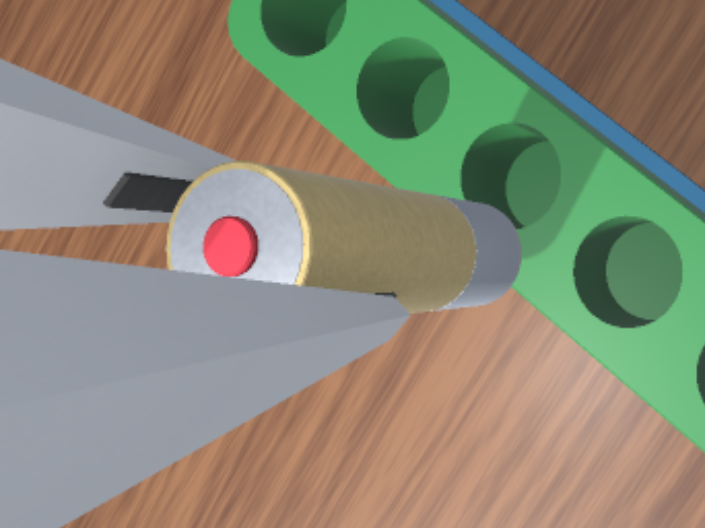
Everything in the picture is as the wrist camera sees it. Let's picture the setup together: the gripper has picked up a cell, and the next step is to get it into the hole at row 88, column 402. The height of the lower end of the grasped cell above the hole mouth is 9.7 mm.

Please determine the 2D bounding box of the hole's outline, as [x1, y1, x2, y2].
[356, 37, 449, 139]
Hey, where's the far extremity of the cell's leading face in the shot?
(428, 241)
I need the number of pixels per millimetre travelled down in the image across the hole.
5.1
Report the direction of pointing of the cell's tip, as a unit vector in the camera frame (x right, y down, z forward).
[0.29, 0.03, 0.96]
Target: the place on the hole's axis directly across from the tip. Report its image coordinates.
(377, 78)
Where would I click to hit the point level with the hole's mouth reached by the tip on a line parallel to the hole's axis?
(494, 254)
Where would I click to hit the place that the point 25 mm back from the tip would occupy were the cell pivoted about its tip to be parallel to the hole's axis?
(408, 252)
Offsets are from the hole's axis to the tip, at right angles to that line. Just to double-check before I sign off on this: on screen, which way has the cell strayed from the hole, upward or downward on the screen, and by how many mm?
Downward, 26.6 mm
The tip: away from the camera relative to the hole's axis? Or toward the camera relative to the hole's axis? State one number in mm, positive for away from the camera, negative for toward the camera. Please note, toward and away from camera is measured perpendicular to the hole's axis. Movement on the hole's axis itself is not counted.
-26.9
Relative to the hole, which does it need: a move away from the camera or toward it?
away
